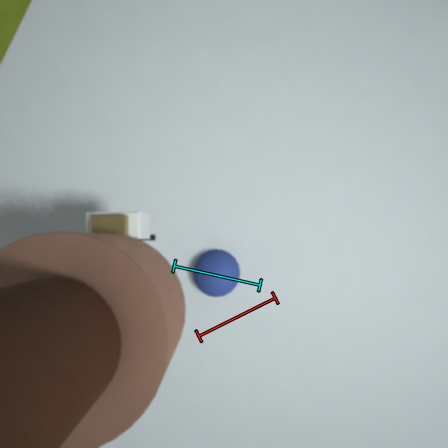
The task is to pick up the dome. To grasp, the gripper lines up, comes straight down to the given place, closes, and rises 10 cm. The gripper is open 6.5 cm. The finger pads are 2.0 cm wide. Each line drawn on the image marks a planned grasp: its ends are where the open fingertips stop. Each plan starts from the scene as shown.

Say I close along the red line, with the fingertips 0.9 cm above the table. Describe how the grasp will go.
The fingers miss it, and close on air.

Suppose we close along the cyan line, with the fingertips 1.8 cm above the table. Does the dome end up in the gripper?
No
